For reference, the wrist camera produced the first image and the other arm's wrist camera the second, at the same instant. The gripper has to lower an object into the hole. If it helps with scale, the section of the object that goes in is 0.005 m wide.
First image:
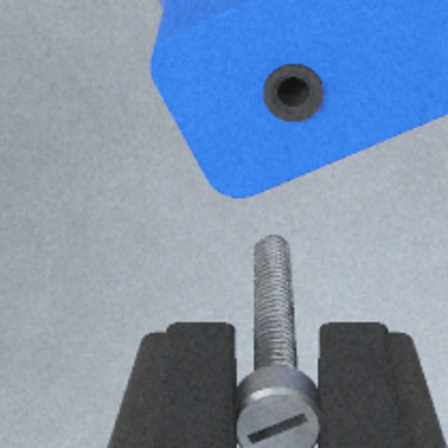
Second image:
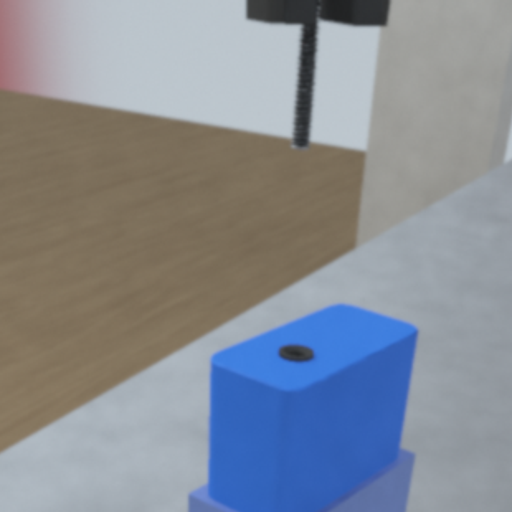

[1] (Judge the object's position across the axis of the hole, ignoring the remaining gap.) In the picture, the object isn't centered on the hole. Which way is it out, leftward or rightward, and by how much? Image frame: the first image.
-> Leftward, 3 mm
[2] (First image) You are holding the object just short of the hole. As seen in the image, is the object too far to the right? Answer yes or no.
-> No
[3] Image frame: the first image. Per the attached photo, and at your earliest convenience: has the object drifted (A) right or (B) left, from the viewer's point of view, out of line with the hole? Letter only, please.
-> B
